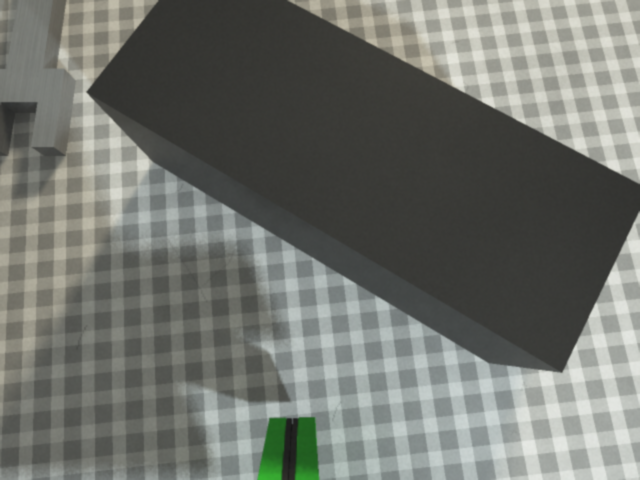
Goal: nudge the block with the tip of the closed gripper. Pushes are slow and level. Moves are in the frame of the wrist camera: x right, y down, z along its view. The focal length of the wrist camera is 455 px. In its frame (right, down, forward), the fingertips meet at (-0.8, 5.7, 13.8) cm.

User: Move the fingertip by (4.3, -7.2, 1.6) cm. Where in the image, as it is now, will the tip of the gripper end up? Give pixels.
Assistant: (423, 193)

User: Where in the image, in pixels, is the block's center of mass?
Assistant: (353, 173)

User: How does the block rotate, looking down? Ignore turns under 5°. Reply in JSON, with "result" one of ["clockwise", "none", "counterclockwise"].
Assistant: {"result": "counterclockwise"}
